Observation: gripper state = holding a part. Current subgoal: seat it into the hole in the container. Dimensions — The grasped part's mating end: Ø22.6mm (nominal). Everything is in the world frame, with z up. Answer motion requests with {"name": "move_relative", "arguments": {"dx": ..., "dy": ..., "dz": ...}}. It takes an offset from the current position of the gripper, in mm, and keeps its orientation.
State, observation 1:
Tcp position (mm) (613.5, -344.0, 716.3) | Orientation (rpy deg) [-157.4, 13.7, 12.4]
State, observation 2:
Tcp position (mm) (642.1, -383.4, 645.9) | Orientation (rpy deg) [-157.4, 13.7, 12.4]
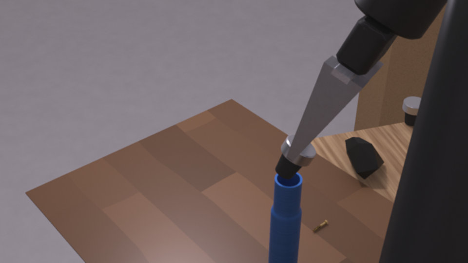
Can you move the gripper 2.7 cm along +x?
{"name": "move_relative", "arguments": {"dx": 27.0, "dy": 0.0, "dz": 0.0}}
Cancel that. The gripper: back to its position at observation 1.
{"name": "move_relative", "arguments": {"dx": -28.6, "dy": 39.4, "dz": 70.4}}
